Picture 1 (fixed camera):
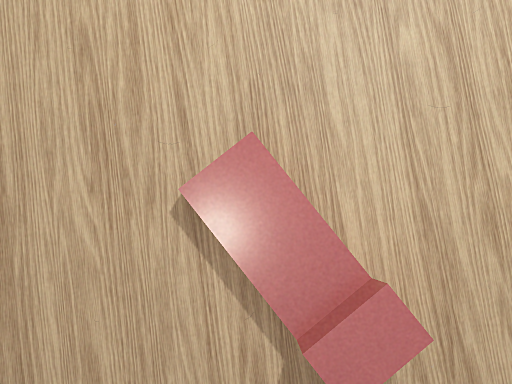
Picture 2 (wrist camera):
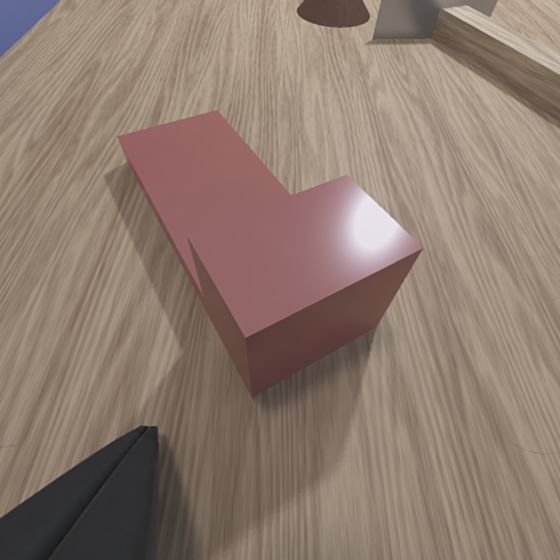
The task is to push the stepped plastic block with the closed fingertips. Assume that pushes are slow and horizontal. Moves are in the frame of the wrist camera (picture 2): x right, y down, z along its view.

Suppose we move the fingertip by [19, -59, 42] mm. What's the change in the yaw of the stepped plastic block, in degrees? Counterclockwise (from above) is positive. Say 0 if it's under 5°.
0

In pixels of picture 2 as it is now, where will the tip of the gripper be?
[229, 253]
